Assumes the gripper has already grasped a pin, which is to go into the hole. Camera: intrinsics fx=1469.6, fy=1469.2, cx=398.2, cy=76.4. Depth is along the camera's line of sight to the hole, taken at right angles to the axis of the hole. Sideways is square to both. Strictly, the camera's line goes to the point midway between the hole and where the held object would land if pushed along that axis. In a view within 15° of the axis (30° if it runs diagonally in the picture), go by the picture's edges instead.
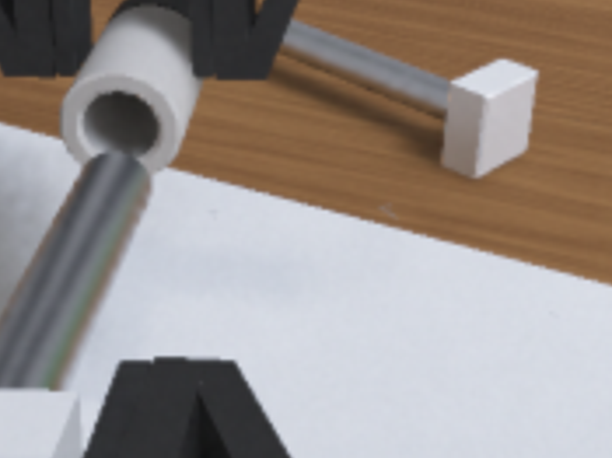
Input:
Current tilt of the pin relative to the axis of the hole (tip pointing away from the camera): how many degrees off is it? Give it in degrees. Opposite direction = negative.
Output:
3
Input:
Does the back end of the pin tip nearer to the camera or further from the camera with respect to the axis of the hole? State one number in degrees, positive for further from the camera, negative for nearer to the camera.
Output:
-3
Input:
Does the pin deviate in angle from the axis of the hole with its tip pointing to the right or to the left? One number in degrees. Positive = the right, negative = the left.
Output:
1
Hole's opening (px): (119, 128)
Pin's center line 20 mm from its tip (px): (63, 292)
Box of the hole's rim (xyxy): [81, 93, 157, 162]
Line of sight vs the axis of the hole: 27°
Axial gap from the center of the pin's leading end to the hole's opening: 11.2 mm
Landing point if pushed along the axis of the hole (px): (140, 128)
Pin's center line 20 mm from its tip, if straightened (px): (63, 305)
